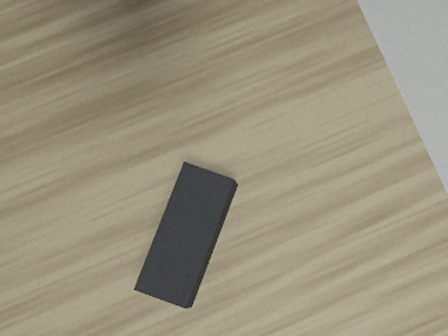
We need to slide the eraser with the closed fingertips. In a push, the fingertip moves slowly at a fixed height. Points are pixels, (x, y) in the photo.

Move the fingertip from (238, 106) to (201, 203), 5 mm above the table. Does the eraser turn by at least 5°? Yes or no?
No
